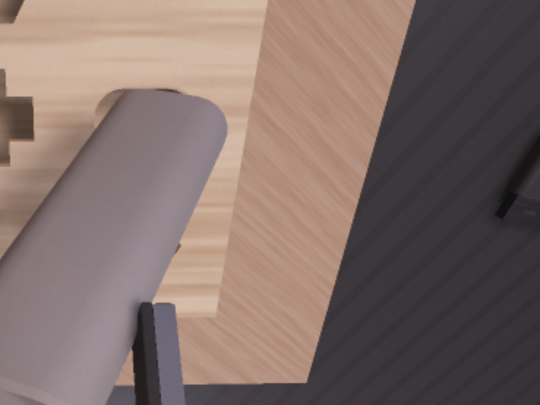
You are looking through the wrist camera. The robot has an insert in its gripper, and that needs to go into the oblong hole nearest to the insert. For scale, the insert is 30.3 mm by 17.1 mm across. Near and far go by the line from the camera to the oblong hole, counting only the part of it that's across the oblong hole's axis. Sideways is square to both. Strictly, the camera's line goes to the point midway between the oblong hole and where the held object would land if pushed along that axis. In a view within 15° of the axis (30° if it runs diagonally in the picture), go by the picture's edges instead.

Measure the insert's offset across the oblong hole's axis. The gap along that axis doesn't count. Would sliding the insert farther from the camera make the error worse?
No
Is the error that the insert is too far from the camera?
No
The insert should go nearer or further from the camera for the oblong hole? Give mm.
Further, 6.3 mm.
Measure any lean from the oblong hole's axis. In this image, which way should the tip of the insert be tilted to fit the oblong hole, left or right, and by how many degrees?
Left, 27.5 degrees
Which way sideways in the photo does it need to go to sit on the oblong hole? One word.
left
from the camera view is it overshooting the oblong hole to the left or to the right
to the right
